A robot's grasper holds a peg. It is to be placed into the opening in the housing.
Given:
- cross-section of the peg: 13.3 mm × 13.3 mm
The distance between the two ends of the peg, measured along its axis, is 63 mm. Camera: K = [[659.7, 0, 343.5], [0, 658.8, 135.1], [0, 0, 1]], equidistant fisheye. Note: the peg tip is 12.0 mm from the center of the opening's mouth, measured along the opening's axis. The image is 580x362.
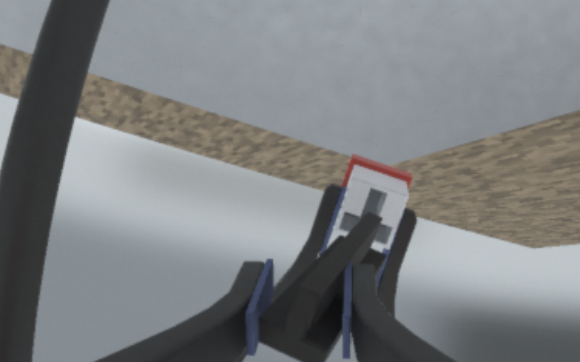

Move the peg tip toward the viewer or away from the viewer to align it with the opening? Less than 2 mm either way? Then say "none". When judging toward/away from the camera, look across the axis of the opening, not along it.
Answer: toward
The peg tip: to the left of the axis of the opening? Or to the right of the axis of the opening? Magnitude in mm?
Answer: left, 0.7 mm
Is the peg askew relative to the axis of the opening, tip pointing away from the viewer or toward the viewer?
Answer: away
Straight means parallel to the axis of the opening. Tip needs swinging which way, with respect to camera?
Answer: Toward the camera.
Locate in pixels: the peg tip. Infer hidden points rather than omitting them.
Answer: x=366, y=237
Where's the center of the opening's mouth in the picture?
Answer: x=370, y=213
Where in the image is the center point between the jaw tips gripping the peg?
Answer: x=309, y=277
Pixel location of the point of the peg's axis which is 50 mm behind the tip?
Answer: x=317, y=299
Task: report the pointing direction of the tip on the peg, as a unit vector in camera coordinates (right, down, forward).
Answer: [0.22, -0.09, 0.97]
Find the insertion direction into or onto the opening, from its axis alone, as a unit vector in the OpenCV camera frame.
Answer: [0.05, -0.14, 0.99]
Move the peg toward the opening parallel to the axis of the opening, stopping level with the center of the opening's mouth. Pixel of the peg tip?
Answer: x=367, y=224
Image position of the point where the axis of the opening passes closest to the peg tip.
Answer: x=370, y=225
